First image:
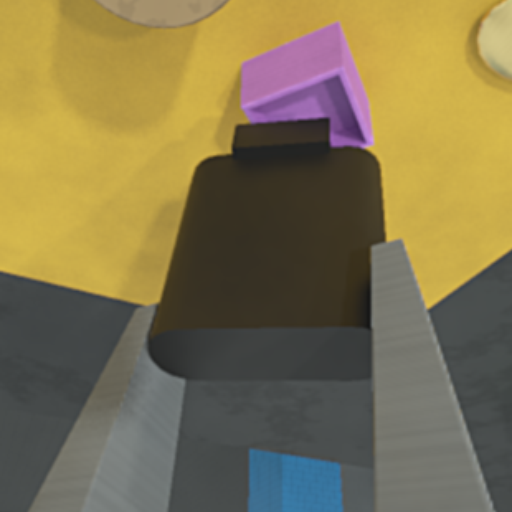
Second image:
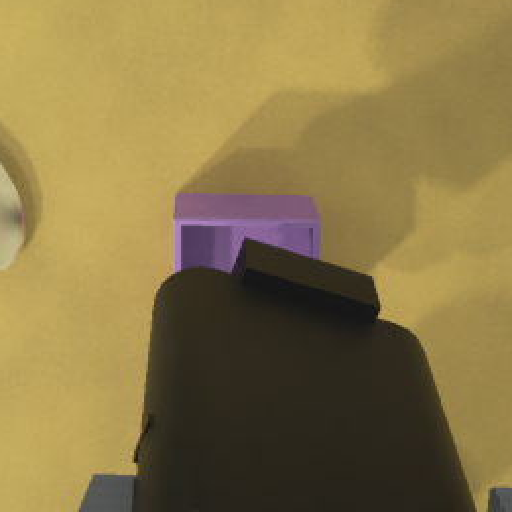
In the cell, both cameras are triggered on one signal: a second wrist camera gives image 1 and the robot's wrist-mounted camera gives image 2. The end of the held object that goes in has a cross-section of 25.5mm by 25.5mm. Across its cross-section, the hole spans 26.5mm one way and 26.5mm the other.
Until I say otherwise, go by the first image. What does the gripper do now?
Tilt the held object's tail end 4° to the right and 11° further from the camera, pivoting on its leading end. Roll it 17° anticlockwise, as seen from its tail end. Shift the held object 7 mm to the right and 2 mm nearer to the camera. Then slide it straight in.
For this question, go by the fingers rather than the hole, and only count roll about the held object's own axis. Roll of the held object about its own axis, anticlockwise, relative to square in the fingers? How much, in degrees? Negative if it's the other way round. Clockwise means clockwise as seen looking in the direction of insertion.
-17
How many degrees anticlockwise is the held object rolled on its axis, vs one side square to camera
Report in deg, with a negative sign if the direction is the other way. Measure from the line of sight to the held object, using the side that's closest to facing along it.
10
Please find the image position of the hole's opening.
(309, 127)
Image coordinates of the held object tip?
(286, 158)
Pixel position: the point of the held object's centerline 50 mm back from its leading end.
(274, 283)
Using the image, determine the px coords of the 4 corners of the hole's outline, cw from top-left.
(248, 109), (339, 74), (367, 143), (284, 171)
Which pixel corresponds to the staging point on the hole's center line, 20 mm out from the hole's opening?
(312, 178)
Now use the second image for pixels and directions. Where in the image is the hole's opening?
(246, 290)
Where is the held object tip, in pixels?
(286, 309)
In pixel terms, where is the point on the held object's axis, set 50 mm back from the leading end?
(307, 491)
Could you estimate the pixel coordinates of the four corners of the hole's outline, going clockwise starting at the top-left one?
(181, 225), (313, 228), (310, 356), (179, 352)
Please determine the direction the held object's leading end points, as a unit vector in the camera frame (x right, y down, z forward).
[0.05, -0.29, 0.96]
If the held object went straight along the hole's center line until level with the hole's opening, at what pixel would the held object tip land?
(282, 292)
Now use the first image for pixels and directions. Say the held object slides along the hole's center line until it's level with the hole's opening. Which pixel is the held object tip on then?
(285, 135)
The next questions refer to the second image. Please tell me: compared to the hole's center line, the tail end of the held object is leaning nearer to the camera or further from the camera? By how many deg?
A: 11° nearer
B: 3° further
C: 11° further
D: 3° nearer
C
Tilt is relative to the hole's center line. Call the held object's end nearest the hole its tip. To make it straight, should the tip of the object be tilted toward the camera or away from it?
The tip should be tilted 11° away from the camera.
